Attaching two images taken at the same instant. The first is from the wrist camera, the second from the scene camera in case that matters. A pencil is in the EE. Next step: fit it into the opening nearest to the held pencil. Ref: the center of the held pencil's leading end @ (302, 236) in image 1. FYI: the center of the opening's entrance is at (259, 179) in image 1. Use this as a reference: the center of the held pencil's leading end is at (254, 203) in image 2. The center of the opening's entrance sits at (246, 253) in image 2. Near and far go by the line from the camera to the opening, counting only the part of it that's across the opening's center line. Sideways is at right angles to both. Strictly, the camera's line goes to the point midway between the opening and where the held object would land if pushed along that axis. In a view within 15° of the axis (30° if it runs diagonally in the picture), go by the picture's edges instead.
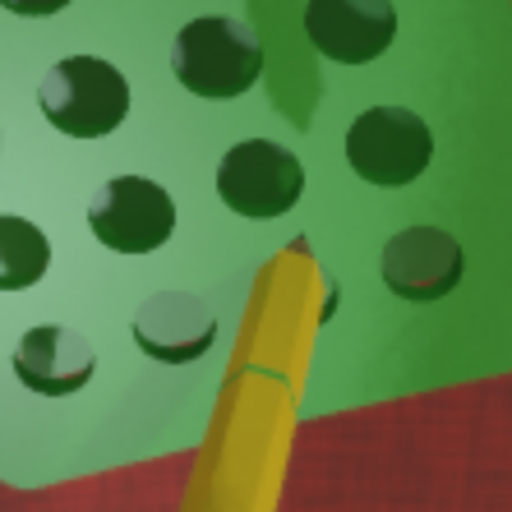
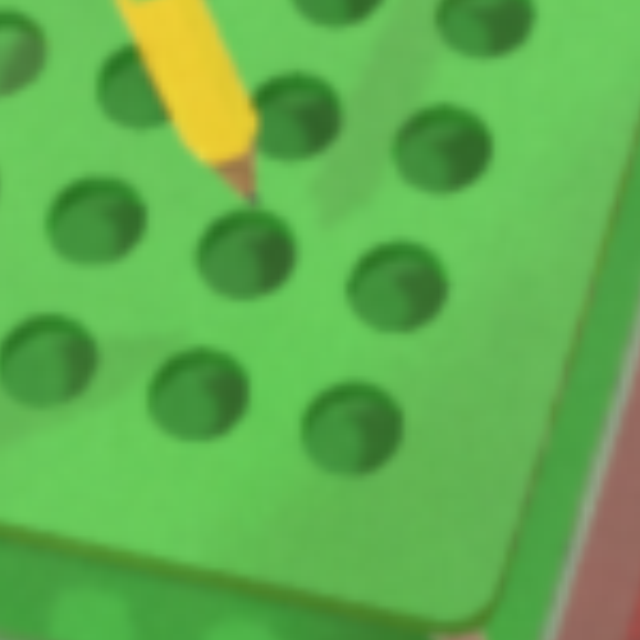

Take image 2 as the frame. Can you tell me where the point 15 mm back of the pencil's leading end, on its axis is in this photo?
(214, 117)
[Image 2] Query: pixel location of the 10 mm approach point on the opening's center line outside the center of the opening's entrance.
(235, 208)
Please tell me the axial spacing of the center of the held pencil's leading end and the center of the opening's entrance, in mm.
15.5
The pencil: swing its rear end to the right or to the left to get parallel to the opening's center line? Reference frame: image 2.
right
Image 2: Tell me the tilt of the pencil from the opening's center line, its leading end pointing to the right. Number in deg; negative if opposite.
7
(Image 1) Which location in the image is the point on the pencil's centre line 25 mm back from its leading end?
(277, 332)
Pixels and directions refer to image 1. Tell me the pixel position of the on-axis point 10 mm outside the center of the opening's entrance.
(267, 212)
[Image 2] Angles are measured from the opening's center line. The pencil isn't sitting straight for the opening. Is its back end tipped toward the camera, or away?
Away
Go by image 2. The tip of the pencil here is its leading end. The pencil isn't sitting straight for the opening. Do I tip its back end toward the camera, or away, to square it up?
Toward
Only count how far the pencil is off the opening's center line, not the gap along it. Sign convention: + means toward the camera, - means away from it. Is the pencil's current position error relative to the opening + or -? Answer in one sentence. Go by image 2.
The error is +.
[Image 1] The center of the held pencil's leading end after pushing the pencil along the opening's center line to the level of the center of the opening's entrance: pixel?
(287, 184)
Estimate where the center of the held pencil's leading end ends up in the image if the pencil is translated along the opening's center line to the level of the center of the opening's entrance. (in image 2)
(270, 272)
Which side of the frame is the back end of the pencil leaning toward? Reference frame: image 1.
Left
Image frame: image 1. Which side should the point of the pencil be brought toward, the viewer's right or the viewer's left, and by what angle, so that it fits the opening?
The viewer's left, 11°
